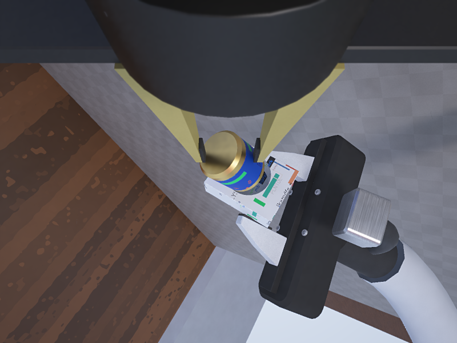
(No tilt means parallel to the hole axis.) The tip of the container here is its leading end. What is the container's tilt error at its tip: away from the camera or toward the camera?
The tip is off by 6.9° away from the camera.

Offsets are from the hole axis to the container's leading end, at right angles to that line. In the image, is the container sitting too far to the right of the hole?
No

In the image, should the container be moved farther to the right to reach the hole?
Yes

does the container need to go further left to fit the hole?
no

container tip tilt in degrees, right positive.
32.1

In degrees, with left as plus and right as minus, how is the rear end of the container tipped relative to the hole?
+32.1°

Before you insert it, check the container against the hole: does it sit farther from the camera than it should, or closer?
Closer

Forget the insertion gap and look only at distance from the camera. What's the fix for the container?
Move it away from the camera.

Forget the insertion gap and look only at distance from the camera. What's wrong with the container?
Too close to the camera.
